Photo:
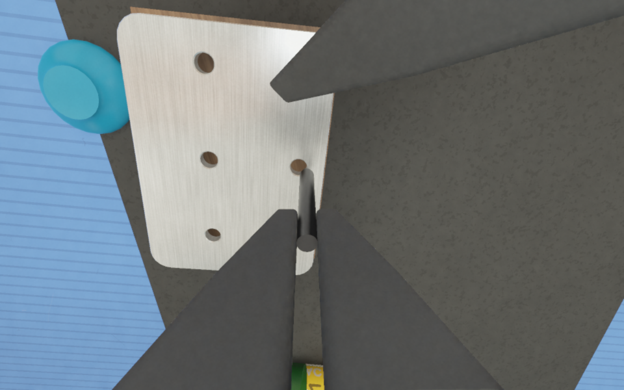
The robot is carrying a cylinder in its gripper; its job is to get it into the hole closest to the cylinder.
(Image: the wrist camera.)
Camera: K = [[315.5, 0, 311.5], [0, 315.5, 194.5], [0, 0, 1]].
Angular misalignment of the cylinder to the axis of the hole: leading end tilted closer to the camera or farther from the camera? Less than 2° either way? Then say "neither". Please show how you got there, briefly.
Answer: Leading end at (306, 172)
50 mm back along its center line: (306, 225)
If it were straight, that would be at (307, 224)
The difference has a component of 1.2 px farther from the camera
At about 2.35 px/mm, that's 1.2 / 2.35 = 0.5 mm
Its rear end leans asin(0.5 / 50) = 1° that way, so its leading end points closer to the camera
Answer: neither

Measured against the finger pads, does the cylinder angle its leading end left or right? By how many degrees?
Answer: 0°

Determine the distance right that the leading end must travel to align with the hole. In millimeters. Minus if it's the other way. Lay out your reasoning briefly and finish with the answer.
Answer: Leading end at (306, 172), hole at (298, 167)
Gap along the axis ≈ 4.4 mm
Pushed straight in, it lands at (306, 168)
Its miss has a component of 8.2 px right
Scale that way ≈ 1.93 px/mm
Offset = 8.2 / 1.93 = 4.2 mm
Answer: -4.2
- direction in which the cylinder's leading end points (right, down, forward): [-0.02, -0.45, 0.89]
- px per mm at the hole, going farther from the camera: 1.8
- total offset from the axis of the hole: 4.3 mm
